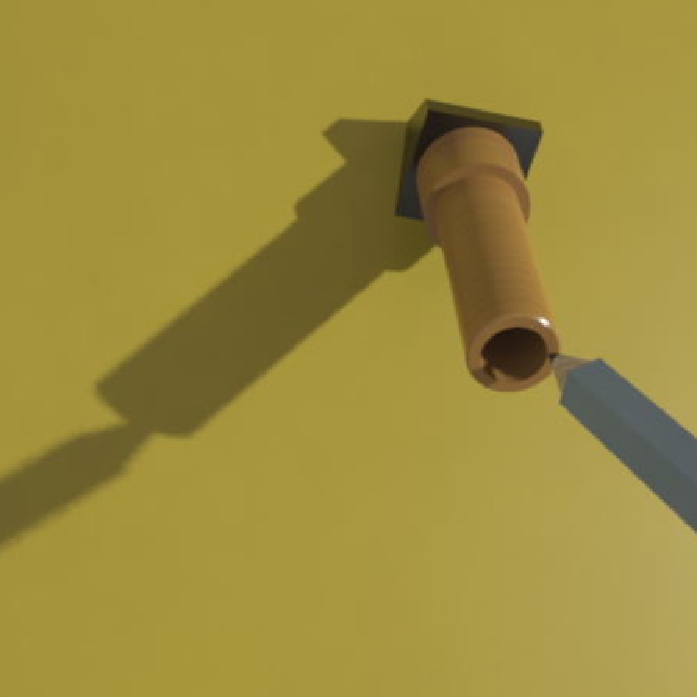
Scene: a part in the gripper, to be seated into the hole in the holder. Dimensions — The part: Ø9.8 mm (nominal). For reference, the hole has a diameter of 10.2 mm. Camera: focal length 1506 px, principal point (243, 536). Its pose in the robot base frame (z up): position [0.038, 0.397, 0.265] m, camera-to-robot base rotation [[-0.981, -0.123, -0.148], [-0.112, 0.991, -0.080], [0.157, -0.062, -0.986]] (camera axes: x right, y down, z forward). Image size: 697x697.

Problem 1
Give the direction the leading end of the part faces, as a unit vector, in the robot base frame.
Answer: [0.12, -0.49, -0.87]
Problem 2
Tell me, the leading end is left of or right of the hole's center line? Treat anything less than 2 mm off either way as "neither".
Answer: Right
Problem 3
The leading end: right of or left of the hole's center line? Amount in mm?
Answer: 5 mm right
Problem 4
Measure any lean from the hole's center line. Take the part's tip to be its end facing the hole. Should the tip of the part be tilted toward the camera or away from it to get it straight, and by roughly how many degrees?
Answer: Toward the camera, 10°
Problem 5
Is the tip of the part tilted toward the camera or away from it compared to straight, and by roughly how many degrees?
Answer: Away from the camera, 10°
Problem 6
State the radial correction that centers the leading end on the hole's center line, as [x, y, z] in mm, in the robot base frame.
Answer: [5.6, 0.7, -0.9]
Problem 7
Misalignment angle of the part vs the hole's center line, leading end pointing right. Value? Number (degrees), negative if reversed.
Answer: -15
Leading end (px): (551, 355)
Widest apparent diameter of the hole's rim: 69 px
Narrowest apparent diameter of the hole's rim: 54 px
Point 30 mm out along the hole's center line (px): (545, 479)
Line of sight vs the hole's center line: 36°
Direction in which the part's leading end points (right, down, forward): [-0.20, -0.44, 0.87]
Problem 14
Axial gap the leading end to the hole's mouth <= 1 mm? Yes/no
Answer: Yes
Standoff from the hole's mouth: 0 mm
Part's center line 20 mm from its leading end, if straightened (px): (575, 435)
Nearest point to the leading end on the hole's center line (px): (514, 356)
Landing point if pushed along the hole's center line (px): (551, 354)
